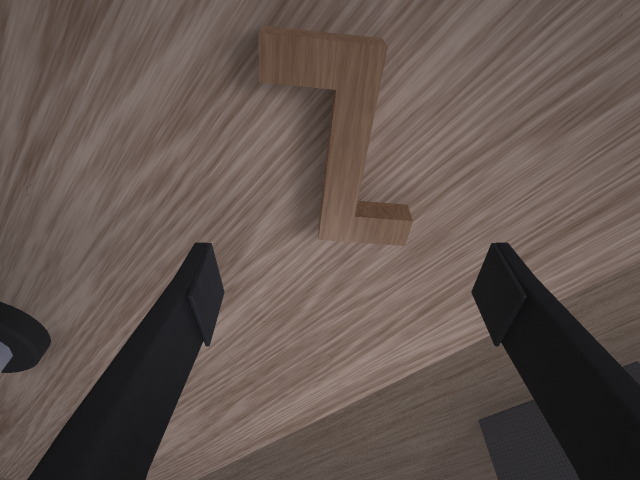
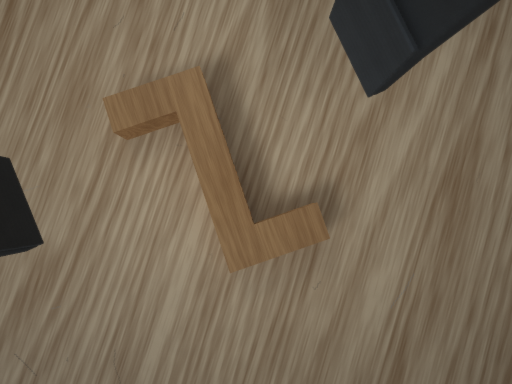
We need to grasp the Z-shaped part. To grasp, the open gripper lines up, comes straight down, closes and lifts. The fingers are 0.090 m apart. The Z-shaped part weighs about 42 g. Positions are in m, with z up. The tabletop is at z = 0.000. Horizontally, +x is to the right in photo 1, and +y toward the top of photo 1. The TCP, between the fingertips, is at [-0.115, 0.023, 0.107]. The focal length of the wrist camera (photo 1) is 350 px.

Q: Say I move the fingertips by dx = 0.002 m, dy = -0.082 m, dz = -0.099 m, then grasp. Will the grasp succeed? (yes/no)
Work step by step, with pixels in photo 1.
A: Open fingertips: [273, 253] and [400, 253]
Their height above the table: 0.008 m
Way in: clear.
Between the pads: nothing. They close 0.004 m to the side of it.
Answer: no
